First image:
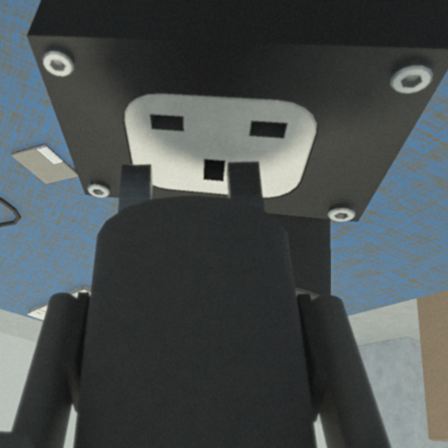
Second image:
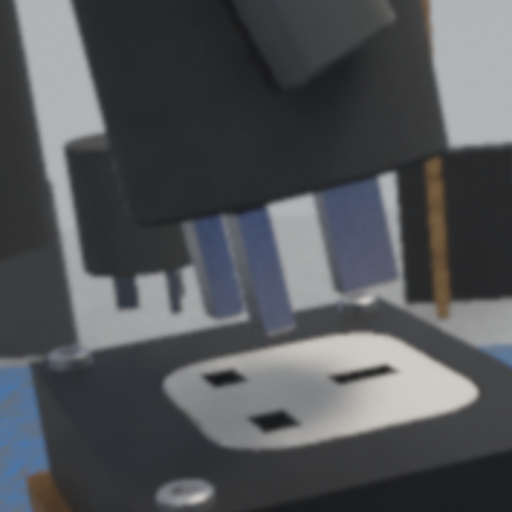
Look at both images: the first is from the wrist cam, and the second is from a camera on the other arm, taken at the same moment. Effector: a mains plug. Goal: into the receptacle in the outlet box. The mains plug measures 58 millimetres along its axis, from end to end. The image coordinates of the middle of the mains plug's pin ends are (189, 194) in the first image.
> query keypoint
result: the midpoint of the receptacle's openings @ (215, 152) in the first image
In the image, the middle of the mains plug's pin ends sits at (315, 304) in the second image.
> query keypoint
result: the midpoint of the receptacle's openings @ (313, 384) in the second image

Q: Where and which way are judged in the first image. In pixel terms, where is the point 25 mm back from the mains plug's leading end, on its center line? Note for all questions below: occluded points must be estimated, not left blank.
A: (190, 294)

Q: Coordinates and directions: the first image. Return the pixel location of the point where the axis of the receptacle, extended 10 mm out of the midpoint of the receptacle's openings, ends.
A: (210, 187)

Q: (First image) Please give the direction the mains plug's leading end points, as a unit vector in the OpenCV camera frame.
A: [0.07, -0.83, 0.55]

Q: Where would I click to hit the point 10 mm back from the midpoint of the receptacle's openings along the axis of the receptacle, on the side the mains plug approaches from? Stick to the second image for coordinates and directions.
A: (305, 314)

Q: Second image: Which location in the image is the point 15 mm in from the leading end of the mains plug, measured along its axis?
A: (289, 190)

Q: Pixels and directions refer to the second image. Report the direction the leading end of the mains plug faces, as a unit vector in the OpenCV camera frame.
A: [0.22, 0.93, 0.29]

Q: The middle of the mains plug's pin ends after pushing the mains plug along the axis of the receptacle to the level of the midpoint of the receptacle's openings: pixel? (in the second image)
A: (325, 393)

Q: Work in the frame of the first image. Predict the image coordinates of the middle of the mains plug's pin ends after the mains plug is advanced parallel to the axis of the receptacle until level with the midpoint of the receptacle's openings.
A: (196, 151)

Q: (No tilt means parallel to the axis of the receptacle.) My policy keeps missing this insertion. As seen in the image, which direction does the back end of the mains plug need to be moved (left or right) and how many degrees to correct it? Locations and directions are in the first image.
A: Left, 8 degrees

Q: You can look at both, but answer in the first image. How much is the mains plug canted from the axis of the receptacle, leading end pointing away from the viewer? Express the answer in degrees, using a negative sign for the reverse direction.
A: +5

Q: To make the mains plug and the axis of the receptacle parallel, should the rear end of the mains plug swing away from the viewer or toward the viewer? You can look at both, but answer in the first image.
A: Away

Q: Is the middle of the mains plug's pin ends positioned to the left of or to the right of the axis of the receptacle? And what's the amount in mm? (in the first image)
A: Left, 4 mm

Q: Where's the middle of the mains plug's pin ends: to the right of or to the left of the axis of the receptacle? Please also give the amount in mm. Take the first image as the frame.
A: Left, 4 mm
